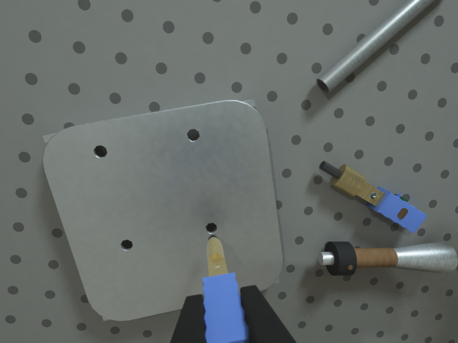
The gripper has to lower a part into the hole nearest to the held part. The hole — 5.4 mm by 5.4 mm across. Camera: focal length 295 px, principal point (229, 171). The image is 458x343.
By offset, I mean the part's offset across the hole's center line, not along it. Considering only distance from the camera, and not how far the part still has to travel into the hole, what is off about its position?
It is too far from the camera
